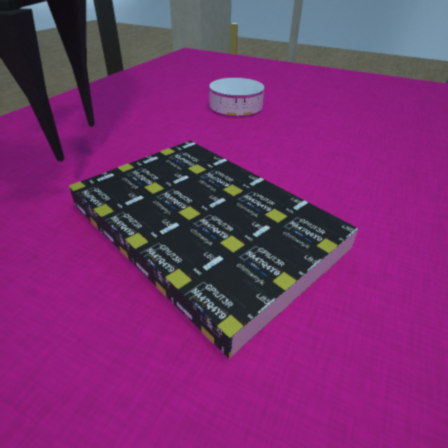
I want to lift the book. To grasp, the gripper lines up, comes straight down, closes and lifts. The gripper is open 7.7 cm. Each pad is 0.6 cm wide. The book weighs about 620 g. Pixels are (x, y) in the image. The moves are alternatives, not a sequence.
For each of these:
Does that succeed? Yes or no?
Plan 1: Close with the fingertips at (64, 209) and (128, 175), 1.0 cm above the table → No
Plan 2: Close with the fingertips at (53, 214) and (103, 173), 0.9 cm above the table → No
